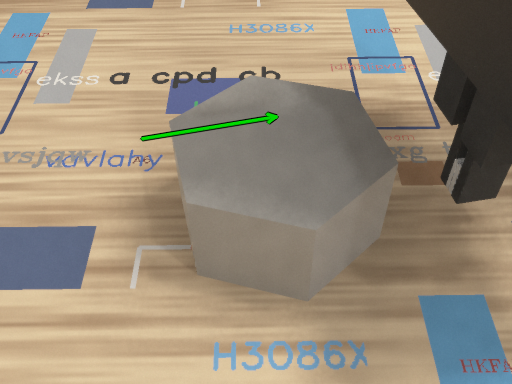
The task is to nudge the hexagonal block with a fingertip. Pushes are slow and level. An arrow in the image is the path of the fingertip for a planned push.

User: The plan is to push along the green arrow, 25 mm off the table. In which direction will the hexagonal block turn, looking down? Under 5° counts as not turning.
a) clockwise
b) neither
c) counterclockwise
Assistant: a
